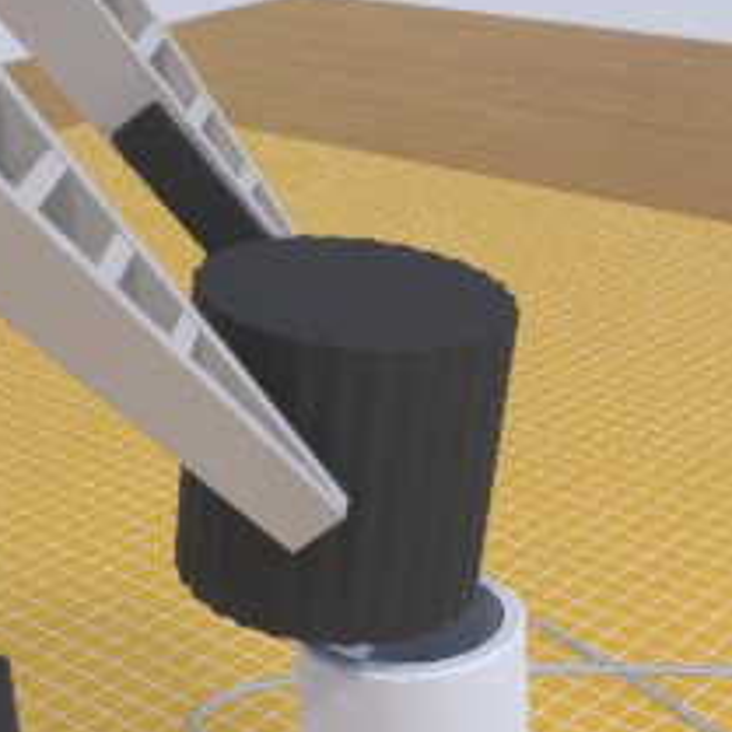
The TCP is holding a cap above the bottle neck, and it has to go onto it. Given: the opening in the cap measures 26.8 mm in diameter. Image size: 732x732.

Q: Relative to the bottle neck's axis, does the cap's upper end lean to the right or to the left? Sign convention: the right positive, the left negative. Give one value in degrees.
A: 9
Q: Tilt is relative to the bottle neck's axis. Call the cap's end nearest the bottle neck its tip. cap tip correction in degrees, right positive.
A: 9
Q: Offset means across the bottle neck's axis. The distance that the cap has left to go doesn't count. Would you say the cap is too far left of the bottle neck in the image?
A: Yes
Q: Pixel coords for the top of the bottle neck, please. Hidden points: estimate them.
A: (408, 614)
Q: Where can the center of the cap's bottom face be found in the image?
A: (326, 567)
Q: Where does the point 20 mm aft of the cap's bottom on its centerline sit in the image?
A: (345, 396)
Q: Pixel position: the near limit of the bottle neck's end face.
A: (413, 673)
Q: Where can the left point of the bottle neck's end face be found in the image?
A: (296, 620)
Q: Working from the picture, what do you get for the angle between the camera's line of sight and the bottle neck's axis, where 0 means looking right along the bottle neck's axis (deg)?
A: 60
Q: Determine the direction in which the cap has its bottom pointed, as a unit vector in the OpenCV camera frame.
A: [-0.10, 0.89, 0.45]
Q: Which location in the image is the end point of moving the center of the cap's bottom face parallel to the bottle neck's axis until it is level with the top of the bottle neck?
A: (329, 613)
